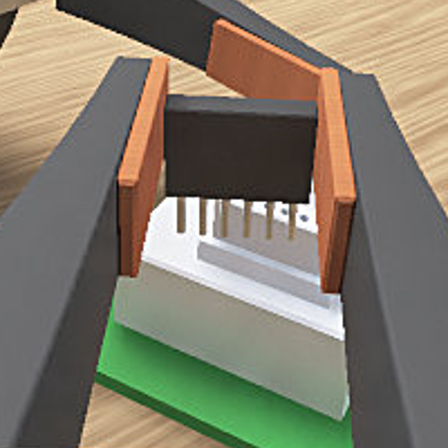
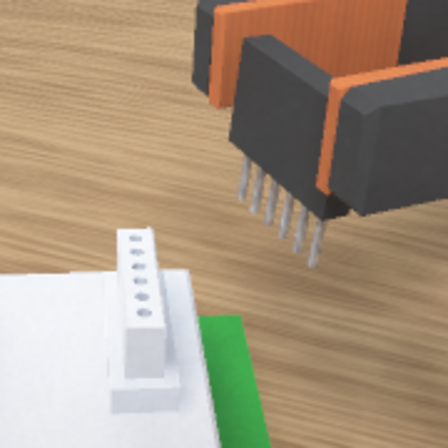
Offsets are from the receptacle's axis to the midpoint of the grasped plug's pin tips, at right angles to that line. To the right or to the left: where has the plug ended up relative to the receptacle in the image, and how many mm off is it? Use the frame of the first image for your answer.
To the left, 6.6 mm
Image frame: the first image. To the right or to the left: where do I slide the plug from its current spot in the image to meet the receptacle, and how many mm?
To the right, 6.6 mm
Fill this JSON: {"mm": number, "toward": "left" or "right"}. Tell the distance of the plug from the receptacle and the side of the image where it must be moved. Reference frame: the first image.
{"mm": 6.6, "toward": "right"}
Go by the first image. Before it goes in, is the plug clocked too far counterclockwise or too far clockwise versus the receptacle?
counterclockwise
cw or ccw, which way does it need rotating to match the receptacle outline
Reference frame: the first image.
cw
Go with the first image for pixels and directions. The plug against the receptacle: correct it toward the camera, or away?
away
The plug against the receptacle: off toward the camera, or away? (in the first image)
toward the camera
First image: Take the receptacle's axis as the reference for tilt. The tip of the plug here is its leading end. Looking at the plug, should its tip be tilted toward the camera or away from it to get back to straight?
toward
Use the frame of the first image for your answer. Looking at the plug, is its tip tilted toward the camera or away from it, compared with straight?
away
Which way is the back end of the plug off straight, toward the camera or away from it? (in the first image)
Toward the camera, by 3°.
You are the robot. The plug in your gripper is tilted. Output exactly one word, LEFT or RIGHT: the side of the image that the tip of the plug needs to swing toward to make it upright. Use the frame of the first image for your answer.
LEFT
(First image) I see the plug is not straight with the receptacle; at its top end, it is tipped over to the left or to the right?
It is tipped to the left.
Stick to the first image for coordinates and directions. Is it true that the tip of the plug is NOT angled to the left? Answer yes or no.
yes
